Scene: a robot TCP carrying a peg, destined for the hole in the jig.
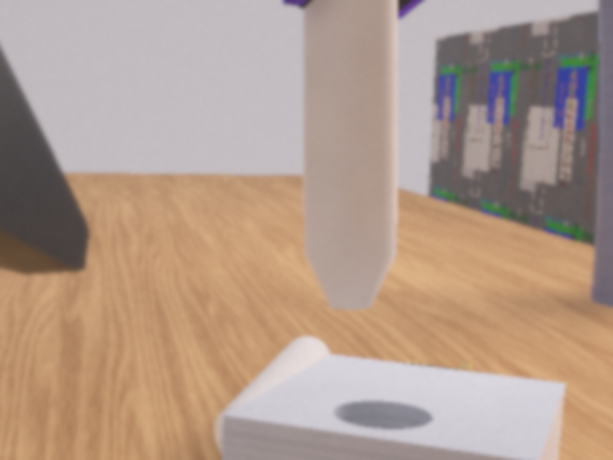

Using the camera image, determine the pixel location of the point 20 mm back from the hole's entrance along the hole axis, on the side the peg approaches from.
x=388, y=322
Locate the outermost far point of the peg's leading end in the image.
x=351, y=307
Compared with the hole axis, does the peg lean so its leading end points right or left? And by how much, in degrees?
Right, 3°
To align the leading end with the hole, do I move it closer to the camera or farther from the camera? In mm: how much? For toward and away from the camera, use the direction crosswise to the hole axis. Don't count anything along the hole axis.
Closer, 12.8 mm
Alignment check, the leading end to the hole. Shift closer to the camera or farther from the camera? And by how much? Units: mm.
Closer, 12.8 mm
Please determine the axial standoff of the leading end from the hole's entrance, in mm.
20.5 mm
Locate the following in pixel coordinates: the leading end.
x=350, y=308
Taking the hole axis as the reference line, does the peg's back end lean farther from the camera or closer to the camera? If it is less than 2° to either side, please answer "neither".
Farther
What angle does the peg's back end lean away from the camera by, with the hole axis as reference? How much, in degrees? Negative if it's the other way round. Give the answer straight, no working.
+6
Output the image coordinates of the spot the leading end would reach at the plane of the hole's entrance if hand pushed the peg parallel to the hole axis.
x=345, y=396
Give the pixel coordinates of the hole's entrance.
x=382, y=414
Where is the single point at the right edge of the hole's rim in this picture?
x=433, y=417
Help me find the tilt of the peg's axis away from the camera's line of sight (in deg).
87°
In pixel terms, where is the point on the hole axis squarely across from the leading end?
x=388, y=320
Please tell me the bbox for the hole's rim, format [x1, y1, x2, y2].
[332, 400, 432, 429]
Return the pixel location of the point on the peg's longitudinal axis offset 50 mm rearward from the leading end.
x=350, y=83
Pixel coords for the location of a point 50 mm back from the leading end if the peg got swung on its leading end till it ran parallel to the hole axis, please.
x=363, y=80
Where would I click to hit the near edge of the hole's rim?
x=383, y=429
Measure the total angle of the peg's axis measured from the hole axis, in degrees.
7°
